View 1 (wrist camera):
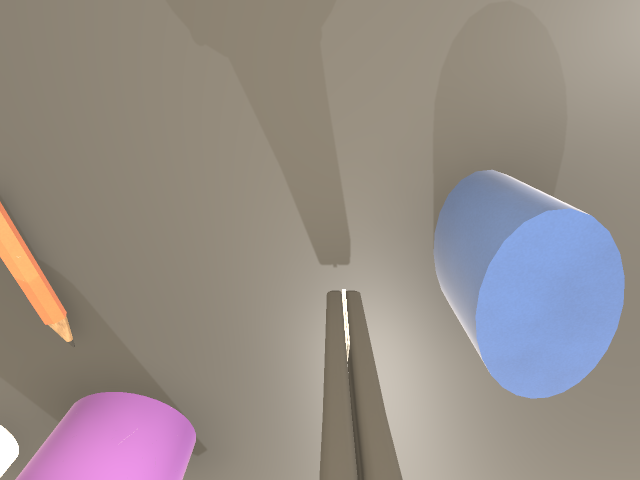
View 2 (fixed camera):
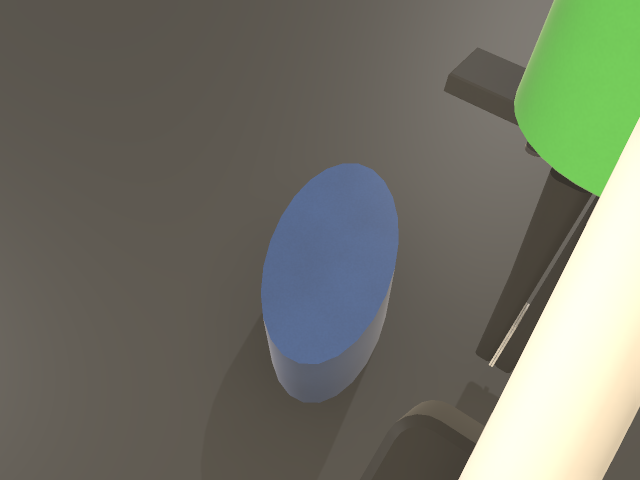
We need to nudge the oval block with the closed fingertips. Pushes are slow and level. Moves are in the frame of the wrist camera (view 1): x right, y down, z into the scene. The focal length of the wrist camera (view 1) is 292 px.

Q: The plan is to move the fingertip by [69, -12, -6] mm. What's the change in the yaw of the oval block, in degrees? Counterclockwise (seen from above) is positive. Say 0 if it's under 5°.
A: 0
